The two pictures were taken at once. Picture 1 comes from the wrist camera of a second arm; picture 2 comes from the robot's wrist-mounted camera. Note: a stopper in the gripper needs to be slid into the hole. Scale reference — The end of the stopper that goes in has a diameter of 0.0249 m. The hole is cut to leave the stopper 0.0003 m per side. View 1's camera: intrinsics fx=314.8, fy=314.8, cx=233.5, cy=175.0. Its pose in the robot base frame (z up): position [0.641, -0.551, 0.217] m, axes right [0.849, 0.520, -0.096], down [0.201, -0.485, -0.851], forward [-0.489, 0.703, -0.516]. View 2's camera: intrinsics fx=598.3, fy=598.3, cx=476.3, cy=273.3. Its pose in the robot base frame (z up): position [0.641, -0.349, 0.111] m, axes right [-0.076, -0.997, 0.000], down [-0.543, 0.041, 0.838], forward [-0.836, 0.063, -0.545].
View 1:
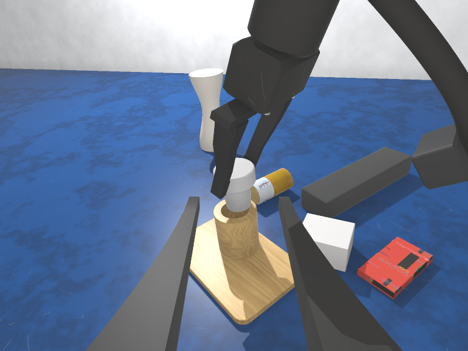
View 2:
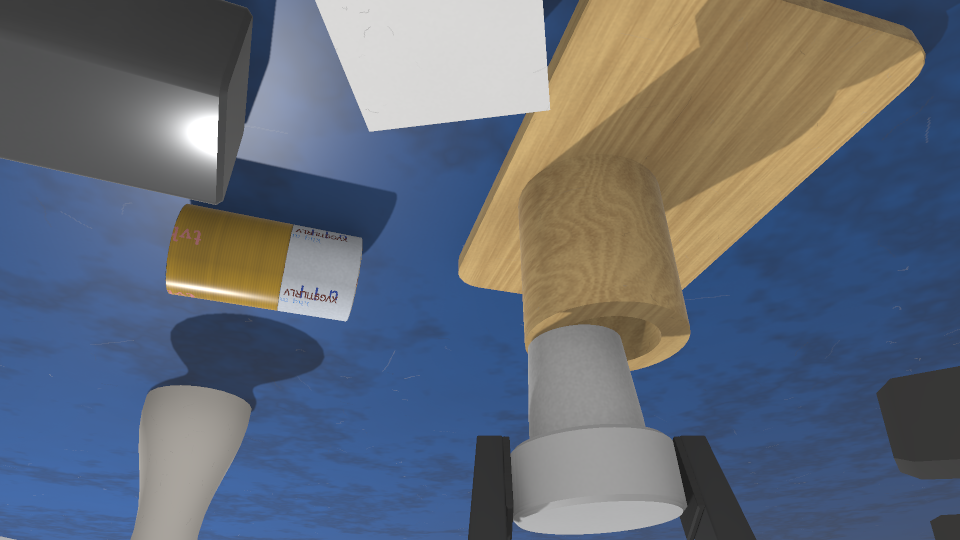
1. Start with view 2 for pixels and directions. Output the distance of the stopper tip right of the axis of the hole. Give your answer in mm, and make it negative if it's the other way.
-7.5
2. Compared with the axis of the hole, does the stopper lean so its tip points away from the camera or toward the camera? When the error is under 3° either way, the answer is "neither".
neither
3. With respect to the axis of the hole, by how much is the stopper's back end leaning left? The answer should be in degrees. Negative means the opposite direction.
-2
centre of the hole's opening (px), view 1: x=235, y=209
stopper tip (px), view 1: x=238, y=204
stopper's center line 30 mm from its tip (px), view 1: x=234, y=176
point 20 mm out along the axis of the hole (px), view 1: x=232, y=190
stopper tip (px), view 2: x=574, y=346
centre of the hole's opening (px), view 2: x=606, y=342
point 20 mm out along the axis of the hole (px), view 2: x=616, y=425
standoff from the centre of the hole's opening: 0.6 mm
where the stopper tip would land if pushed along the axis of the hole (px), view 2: x=574, y=344
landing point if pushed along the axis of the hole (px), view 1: x=238, y=204
